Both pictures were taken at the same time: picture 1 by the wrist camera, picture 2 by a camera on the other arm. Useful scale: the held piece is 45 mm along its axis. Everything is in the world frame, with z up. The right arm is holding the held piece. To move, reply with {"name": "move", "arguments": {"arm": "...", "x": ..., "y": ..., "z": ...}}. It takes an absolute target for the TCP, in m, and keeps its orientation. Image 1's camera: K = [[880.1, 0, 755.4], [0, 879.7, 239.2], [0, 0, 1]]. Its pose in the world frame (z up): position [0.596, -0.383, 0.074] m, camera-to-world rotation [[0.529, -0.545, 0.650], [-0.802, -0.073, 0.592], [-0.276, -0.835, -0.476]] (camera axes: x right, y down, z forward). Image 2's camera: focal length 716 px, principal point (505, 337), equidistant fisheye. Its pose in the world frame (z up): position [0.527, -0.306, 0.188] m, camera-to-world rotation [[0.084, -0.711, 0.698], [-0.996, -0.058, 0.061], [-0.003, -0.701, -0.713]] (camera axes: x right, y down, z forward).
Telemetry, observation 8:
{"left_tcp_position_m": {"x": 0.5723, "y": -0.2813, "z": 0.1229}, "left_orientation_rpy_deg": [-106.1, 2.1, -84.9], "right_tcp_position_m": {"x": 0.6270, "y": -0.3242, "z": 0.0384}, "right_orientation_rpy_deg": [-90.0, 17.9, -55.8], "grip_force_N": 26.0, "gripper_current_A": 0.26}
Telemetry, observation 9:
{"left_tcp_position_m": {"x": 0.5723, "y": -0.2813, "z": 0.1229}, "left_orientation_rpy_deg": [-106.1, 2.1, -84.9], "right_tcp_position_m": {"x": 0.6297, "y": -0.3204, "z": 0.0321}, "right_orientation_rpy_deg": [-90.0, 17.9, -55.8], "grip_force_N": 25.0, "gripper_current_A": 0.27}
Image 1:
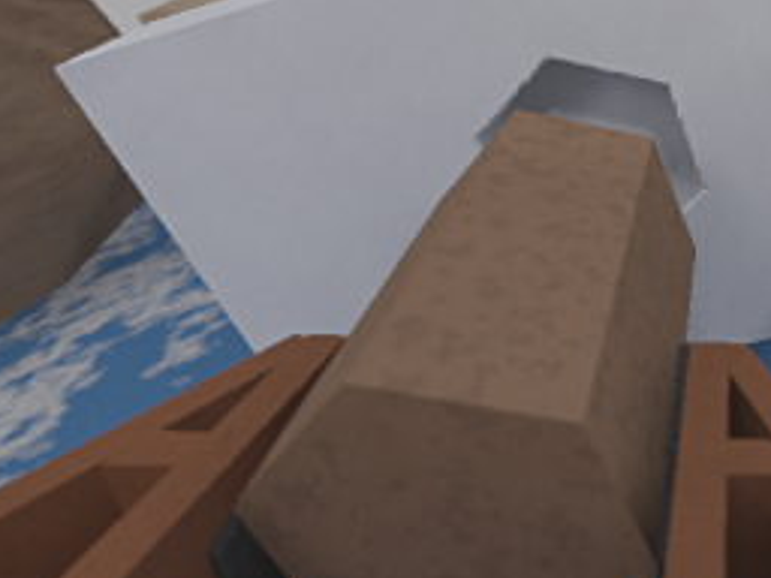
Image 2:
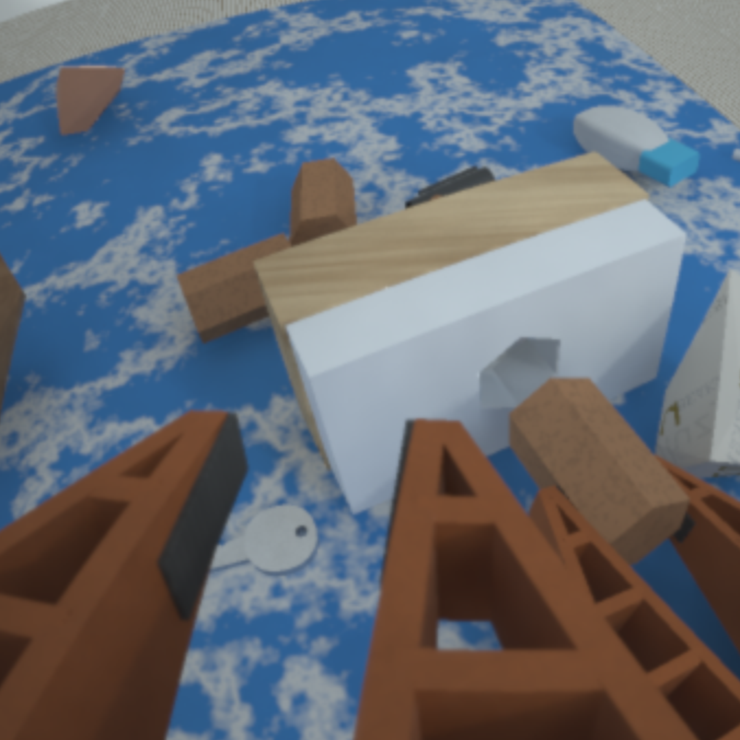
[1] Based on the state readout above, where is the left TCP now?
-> {"x": 0.5723, "y": -0.2813, "z": 0.1229}
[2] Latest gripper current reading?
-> 0.27 A
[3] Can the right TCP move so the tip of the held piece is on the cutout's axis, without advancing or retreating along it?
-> {"name": "move", "arguments": {"arm": "right", "x": 0.6297, "y": -0.3204, "z": 0.0321}}
